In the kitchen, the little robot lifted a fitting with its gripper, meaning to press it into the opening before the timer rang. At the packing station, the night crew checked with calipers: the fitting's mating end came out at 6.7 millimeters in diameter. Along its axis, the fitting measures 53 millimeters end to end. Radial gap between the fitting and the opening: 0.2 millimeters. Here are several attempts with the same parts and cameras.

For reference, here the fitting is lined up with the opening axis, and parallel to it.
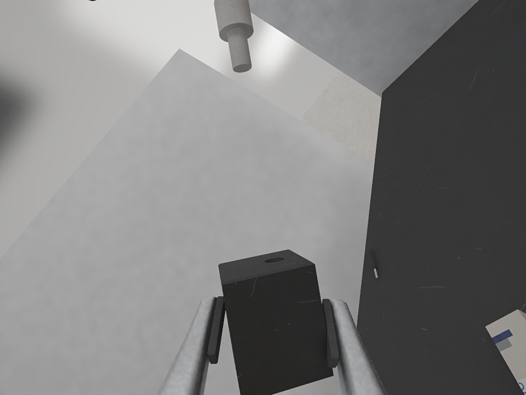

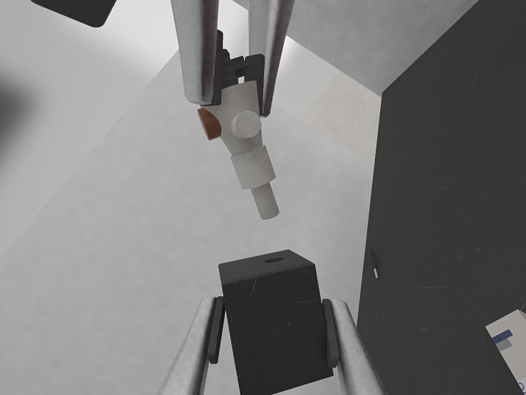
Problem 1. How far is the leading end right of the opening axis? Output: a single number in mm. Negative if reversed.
1
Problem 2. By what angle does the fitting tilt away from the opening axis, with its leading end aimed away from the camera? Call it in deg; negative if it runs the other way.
15
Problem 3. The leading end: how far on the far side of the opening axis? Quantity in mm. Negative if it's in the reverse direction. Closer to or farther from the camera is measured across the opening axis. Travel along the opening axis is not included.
-1
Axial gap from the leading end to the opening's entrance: 15 mm

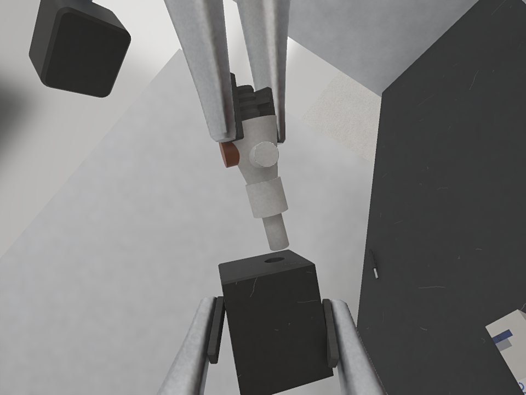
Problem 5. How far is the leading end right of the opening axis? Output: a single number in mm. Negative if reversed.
2
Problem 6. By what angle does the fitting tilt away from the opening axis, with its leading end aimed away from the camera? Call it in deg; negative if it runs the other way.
7
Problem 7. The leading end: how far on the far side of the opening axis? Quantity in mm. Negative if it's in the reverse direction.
-1
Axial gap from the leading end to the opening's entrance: 4 mm

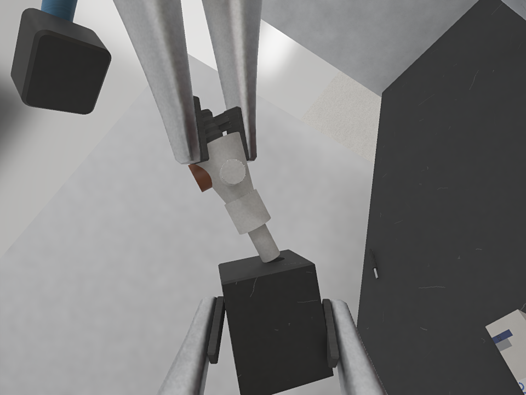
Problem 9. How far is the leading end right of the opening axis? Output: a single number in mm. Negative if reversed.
-1
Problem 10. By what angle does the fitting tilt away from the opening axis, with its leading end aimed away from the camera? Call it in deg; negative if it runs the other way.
4
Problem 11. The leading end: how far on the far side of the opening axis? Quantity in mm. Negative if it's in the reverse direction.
-1
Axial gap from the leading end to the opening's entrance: 1 mm

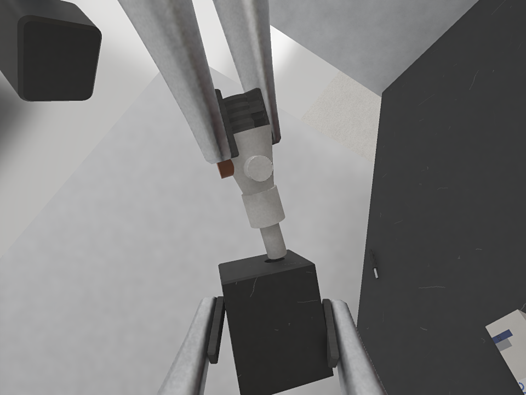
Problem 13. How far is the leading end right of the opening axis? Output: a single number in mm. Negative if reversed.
1
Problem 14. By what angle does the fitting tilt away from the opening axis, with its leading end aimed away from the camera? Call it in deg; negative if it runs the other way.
10
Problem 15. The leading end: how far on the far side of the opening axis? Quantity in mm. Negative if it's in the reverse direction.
-1
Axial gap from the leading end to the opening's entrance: 2 mm

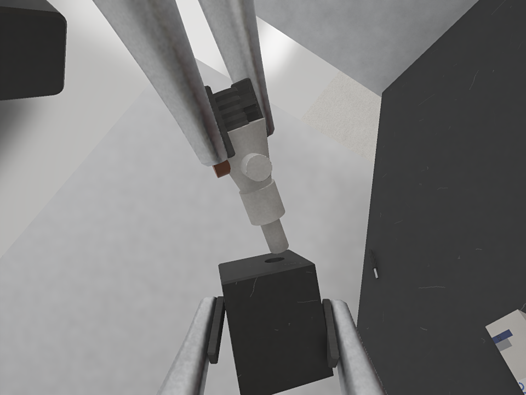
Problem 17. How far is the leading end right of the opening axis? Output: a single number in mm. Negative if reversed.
2
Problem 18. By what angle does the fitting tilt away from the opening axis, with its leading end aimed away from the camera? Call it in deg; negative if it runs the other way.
16
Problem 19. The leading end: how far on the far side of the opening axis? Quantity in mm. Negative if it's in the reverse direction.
-1
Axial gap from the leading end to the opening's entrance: 4 mm

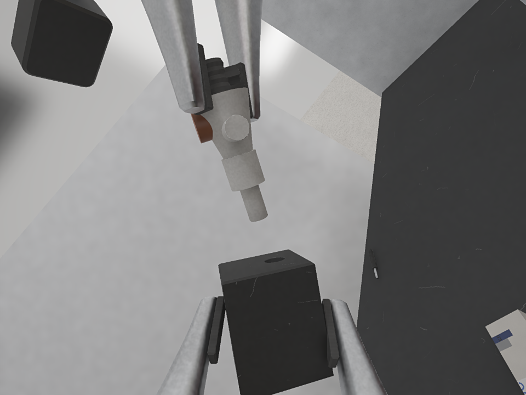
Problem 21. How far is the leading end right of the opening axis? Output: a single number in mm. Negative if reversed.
-3
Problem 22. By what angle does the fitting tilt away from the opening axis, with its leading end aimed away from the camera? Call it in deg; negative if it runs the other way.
12
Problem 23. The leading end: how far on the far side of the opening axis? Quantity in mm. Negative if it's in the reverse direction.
2
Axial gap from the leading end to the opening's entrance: 15 mm
